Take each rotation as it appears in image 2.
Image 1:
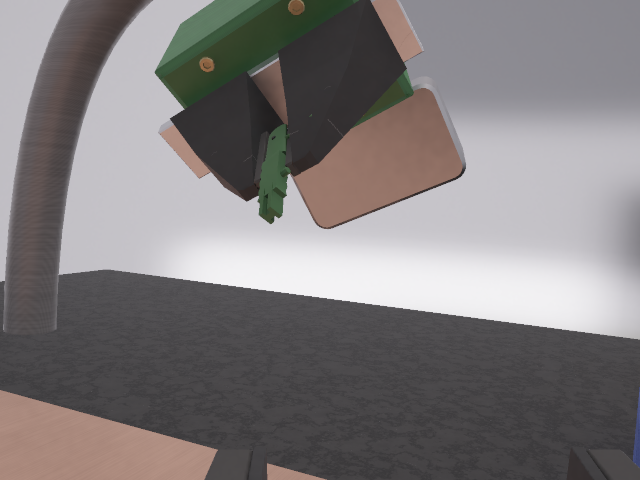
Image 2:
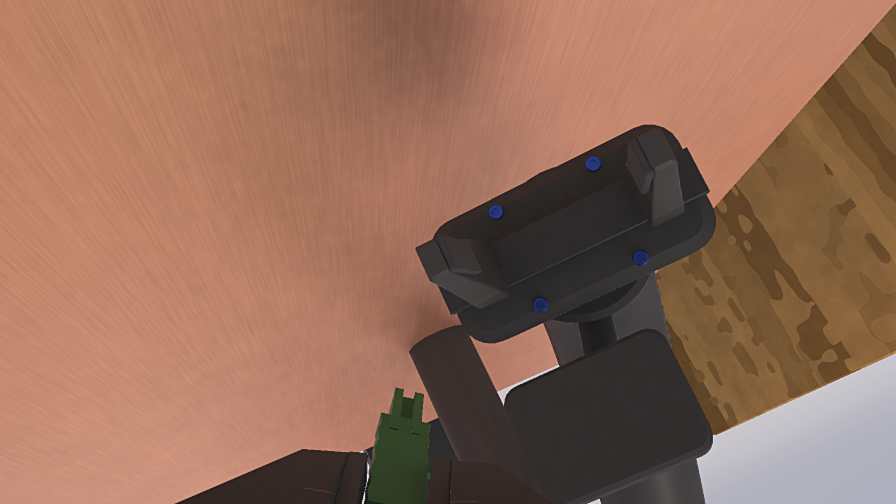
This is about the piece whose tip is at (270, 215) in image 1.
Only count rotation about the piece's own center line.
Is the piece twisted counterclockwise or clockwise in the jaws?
Clockwise

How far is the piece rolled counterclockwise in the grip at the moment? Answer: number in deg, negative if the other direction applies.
-11

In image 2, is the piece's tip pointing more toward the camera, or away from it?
Away
